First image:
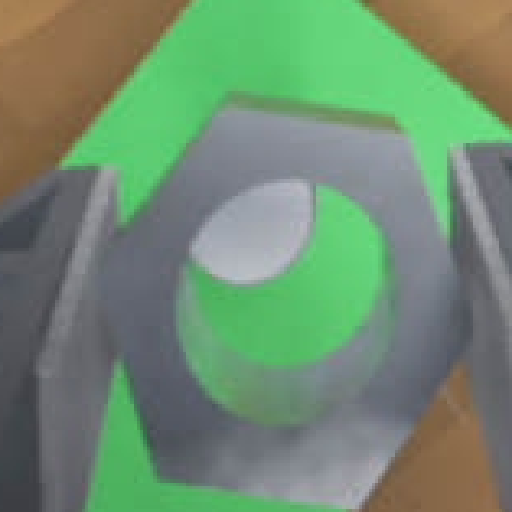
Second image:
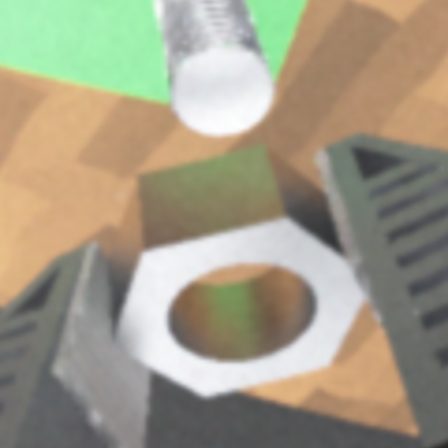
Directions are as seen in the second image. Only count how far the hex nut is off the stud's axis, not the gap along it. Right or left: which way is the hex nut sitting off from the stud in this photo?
left
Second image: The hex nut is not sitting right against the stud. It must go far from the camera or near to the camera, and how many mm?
Near to the camera, by 2.1 mm.
